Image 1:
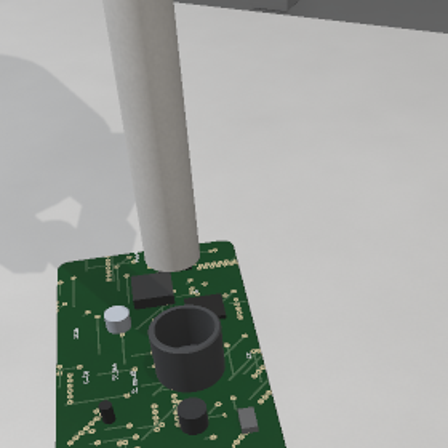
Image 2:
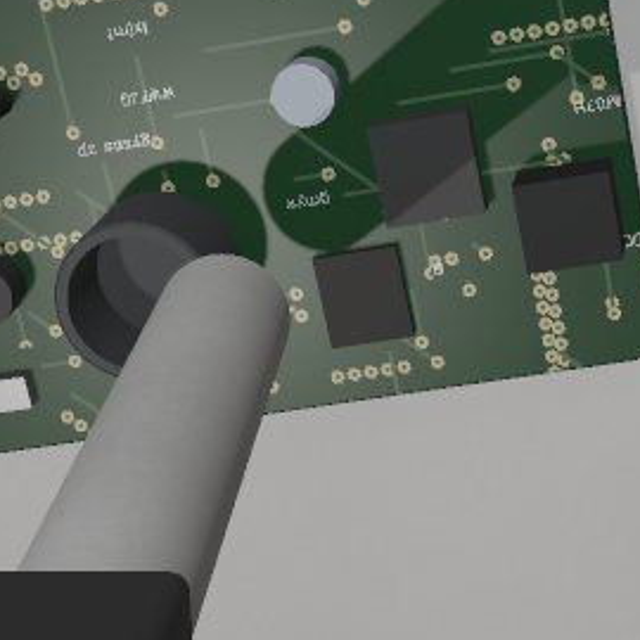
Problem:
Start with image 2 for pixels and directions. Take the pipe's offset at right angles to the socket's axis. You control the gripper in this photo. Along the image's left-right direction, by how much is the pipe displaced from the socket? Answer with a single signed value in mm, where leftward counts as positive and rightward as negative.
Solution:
-11.9 mm
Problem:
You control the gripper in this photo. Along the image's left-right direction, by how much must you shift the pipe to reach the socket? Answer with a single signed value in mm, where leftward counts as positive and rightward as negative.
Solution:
+11.9 mm
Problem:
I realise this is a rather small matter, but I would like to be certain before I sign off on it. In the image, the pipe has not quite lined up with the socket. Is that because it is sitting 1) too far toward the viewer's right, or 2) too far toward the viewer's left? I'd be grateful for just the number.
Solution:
1
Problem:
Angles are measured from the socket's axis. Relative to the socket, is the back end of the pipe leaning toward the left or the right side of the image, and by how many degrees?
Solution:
Toward the right side, 5 degrees
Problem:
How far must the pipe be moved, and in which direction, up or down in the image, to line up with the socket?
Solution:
2.4 mm down
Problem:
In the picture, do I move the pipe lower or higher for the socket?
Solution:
Move it lower in the picture.
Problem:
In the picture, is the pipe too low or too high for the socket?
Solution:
It's too high in the picture.
